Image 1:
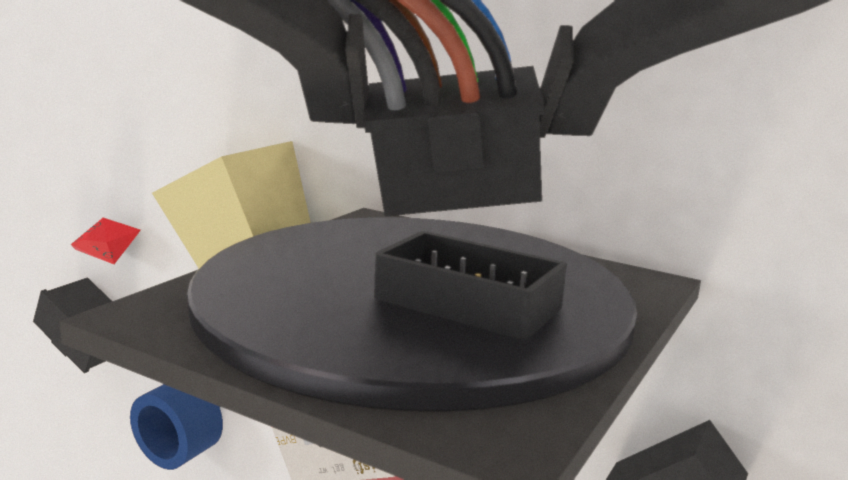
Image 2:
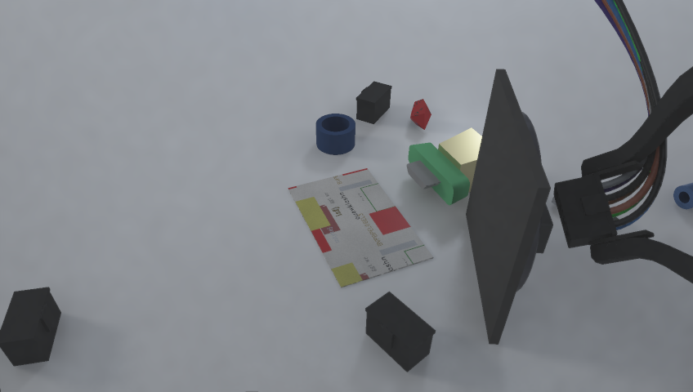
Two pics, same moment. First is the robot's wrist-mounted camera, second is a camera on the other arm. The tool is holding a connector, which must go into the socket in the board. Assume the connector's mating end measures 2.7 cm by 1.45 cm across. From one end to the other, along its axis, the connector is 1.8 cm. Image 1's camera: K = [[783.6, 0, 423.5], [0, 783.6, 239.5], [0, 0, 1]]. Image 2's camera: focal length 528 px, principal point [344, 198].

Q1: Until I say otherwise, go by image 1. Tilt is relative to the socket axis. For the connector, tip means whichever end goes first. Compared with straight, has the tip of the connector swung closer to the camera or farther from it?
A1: farther
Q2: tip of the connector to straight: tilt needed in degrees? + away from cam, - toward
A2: -18°
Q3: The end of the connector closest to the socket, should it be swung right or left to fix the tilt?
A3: It should be swung left.
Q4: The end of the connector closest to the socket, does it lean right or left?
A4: It leans right.
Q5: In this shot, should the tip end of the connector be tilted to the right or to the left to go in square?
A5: It should be tilted to the left.
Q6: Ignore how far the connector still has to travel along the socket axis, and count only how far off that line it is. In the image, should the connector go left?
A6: No
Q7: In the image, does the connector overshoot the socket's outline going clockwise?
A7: No.
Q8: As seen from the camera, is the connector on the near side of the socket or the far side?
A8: far
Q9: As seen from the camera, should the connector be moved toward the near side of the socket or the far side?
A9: near
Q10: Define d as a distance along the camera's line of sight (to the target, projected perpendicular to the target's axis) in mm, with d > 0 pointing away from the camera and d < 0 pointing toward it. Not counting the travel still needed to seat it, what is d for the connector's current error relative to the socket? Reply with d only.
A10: 4.9
